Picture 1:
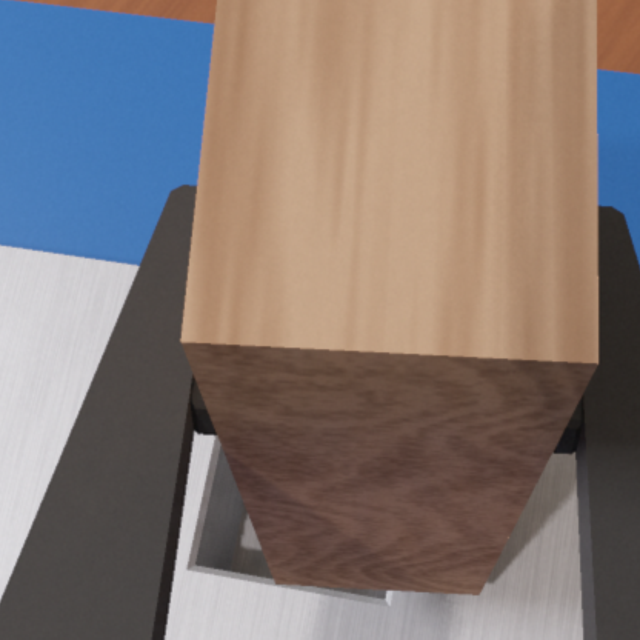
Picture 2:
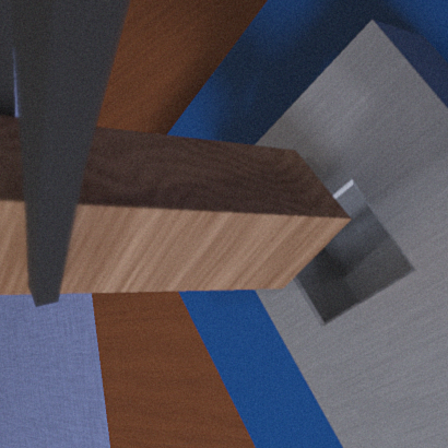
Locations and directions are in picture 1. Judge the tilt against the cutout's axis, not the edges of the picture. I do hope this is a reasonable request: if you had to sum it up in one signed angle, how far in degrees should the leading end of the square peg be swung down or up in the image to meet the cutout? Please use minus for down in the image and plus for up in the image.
+3°

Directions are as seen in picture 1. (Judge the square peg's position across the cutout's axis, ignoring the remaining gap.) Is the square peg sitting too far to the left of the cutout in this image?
No

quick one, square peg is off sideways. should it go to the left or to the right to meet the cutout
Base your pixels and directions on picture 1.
to the left

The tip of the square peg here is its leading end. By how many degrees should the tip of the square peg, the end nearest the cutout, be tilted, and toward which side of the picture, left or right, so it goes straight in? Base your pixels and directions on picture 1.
7° to the right

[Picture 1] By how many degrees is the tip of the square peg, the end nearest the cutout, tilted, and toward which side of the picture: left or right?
7° to the left

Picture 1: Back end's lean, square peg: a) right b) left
a

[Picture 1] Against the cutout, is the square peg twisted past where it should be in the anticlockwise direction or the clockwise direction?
anticlockwise

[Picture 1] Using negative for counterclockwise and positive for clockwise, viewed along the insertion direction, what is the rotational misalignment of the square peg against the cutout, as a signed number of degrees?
-8°

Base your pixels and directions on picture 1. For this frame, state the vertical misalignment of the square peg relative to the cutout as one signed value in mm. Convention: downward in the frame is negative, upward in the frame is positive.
-2 mm

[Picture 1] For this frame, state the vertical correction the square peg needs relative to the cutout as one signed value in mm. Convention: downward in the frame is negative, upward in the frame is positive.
+2 mm
